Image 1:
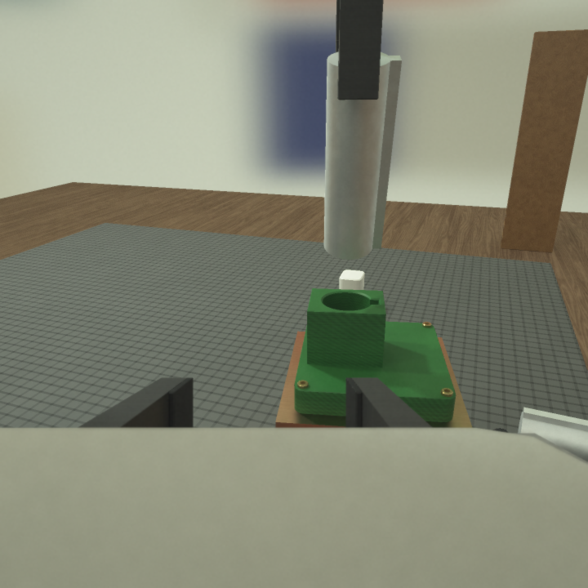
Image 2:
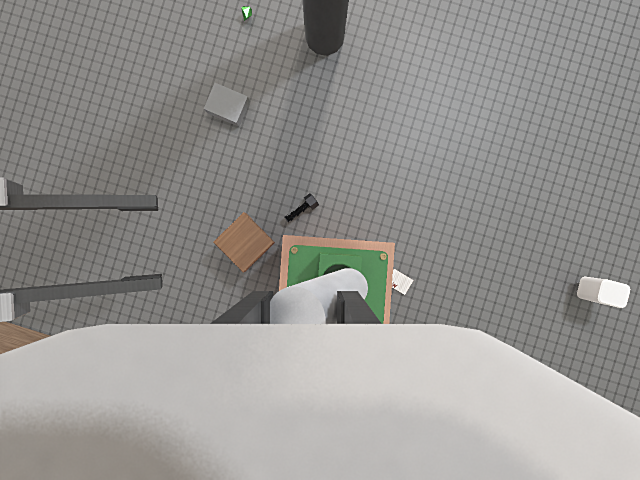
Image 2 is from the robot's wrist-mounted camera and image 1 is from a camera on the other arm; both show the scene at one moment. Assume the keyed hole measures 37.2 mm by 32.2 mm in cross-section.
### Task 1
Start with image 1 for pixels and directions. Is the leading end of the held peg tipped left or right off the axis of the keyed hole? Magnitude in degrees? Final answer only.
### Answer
Left, 1°
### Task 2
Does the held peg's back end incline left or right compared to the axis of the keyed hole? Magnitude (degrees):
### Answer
Right, 1°
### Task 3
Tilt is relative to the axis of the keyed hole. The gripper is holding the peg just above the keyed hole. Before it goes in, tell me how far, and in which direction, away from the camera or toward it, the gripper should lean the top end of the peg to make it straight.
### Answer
18 degrees, away from the camera
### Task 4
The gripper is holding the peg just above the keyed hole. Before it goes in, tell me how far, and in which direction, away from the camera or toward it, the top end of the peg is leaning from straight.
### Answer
18 degrees, toward the camera
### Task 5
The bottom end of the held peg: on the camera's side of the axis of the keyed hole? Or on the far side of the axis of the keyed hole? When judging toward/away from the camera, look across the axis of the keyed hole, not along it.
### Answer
Far side
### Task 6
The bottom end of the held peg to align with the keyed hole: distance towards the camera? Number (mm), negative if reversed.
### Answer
6
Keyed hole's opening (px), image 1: (346, 300)
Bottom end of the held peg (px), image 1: (348, 245)
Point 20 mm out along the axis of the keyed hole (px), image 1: (347, 271)
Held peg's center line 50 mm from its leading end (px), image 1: (352, 173)
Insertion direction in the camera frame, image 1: [0.01, 0.92, 0.39]
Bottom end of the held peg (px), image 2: (348, 287)
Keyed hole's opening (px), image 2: (339, 281)
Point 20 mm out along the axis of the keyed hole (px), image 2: (340, 284)
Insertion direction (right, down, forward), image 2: [0.00, 0.00, 1.00]
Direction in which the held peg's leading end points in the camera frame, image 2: [0.32, 0.00, 0.95]
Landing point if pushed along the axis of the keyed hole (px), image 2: (345, 281)
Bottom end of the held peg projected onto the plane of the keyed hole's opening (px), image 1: (346, 296)
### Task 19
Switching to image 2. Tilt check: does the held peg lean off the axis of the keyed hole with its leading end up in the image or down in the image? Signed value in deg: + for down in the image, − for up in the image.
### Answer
0
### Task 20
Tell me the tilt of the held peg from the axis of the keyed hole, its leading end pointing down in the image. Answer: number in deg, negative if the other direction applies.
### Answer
0
